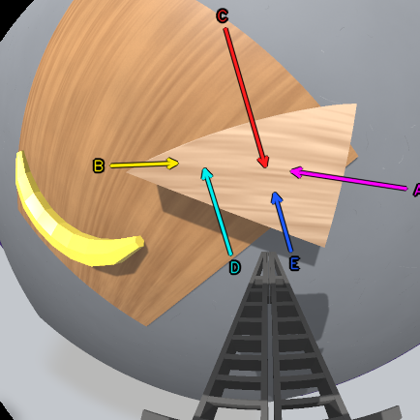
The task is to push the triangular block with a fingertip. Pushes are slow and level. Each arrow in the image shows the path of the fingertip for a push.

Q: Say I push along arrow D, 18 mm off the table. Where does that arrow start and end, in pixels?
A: From (230, 254) to (204, 169)

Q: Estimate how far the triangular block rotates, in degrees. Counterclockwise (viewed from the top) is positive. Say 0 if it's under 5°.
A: -22
